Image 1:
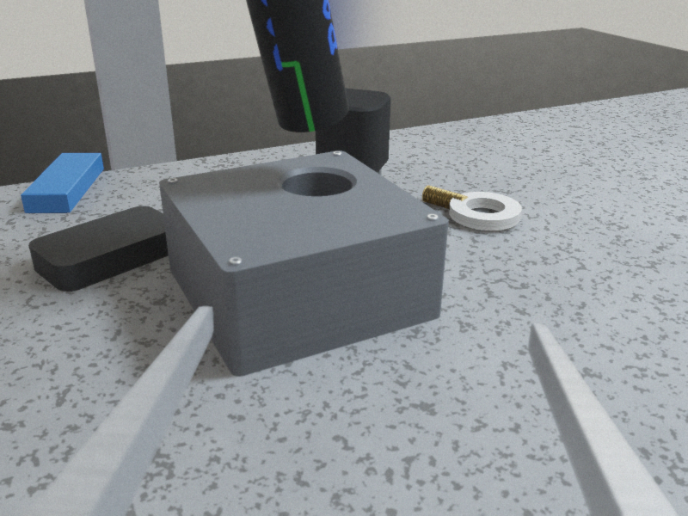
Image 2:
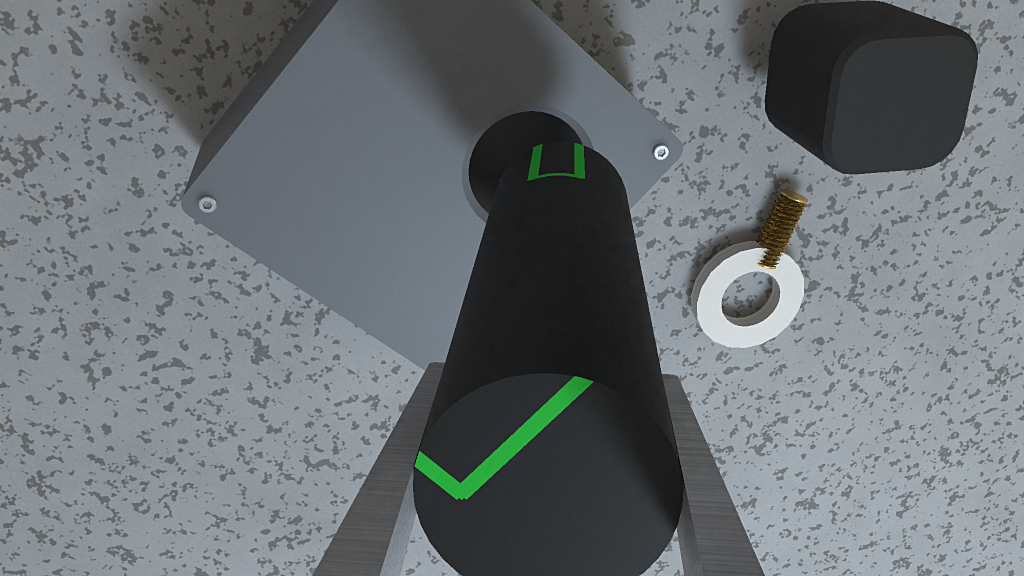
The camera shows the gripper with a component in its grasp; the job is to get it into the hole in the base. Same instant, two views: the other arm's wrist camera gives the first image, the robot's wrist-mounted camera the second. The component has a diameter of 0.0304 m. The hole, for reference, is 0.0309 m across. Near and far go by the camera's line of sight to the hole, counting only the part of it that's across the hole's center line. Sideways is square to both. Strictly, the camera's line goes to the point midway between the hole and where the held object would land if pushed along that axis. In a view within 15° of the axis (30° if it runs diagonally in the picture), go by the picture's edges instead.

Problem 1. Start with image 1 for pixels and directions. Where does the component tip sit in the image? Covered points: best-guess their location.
[313, 114]

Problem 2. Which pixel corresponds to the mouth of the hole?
[317, 180]

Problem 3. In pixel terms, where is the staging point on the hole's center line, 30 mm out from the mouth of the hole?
[316, 113]

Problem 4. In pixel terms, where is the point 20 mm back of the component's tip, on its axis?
[303, 69]

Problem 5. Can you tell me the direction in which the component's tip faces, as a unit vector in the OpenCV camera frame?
[0.18, 0.77, 0.61]

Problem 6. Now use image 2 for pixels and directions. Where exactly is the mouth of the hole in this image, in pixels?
[529, 172]

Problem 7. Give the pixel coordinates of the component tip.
[560, 207]

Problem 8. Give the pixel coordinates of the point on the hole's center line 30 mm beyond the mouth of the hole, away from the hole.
[554, 218]

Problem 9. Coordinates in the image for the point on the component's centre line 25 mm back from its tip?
[558, 242]

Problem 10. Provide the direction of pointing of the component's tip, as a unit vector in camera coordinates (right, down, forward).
[0.06, -0.36, 0.93]

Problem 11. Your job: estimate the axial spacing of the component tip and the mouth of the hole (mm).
29.1 mm

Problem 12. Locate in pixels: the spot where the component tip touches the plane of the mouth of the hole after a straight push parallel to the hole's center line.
[535, 164]

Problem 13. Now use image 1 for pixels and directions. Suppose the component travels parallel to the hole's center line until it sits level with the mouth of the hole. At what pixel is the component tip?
[314, 179]

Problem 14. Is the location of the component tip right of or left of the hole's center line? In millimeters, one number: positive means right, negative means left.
-1.3

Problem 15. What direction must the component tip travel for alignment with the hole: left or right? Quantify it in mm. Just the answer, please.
Right, 1.3 mm

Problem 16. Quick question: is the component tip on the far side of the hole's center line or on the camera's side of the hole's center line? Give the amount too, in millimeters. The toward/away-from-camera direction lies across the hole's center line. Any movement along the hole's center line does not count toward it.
Far side, 2.1 mm

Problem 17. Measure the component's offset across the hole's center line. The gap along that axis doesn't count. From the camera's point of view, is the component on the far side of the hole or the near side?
The far side

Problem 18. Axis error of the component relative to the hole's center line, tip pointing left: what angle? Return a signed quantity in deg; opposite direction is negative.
-11

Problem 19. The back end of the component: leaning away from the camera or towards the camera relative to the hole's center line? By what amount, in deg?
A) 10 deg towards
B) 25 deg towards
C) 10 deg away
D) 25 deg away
A

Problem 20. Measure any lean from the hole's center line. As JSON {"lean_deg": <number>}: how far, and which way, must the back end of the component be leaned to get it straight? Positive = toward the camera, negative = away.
{"lean_deg": -10}
